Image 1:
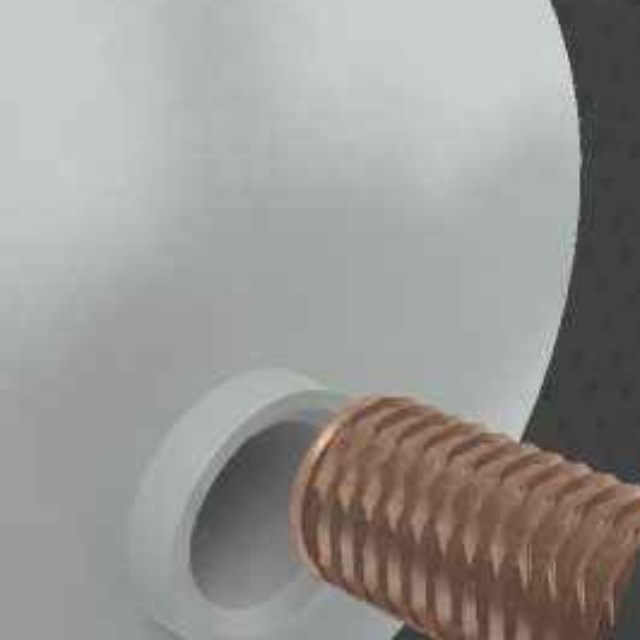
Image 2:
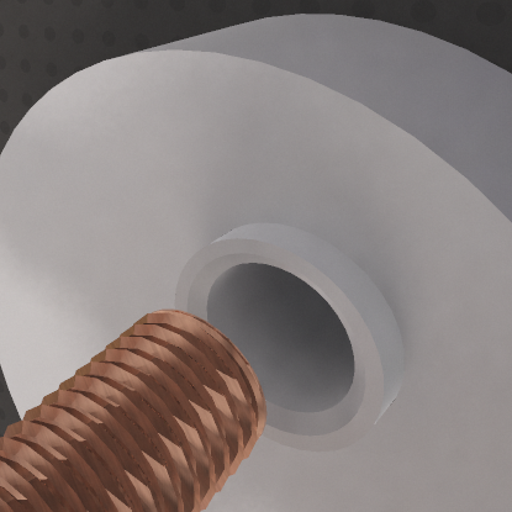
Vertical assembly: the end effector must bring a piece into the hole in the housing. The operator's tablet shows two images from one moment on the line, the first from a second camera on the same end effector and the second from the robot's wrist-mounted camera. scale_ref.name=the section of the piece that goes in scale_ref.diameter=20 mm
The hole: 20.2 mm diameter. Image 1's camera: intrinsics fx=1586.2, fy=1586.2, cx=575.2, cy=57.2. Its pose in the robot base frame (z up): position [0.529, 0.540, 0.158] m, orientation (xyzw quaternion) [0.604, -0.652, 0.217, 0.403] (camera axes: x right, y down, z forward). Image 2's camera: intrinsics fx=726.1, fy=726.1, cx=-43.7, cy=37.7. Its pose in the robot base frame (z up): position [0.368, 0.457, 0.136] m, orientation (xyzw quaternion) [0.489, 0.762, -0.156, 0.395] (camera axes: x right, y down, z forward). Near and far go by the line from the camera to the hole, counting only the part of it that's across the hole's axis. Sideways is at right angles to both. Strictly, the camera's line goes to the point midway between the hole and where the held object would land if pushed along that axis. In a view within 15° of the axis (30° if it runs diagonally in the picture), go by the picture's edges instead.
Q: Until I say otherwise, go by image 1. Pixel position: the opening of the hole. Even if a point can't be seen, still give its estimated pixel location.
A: (280, 521)
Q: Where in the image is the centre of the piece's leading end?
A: (360, 485)
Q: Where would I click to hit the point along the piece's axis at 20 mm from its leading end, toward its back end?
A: (505, 551)
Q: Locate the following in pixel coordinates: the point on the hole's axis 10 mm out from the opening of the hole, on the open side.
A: (349, 559)
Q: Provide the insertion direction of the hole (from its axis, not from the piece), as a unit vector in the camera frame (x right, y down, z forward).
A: [-0.79, -0.20, 0.58]
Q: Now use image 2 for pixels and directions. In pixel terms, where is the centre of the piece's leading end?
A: (198, 375)
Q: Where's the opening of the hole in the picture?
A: (267, 342)
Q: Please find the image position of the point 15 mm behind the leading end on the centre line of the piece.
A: (131, 442)
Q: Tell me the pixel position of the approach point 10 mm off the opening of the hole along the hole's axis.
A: (229, 376)
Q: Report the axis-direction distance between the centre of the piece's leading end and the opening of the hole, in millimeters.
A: 8 mm
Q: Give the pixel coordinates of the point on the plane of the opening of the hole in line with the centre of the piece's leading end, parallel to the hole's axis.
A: (228, 351)
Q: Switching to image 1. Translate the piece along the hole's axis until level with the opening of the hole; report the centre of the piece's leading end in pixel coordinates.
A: (307, 458)
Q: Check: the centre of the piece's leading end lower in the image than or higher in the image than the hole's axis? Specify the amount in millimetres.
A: higher, 7 mm
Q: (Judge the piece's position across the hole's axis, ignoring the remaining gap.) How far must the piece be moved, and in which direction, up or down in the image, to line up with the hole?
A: 7 mm down
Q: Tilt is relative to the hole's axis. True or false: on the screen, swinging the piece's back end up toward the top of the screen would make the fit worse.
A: True
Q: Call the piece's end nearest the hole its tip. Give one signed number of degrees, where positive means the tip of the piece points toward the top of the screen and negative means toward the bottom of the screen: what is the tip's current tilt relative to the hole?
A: -1.8
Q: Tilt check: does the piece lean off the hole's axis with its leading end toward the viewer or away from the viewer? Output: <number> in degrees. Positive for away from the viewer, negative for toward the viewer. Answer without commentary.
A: 4.9
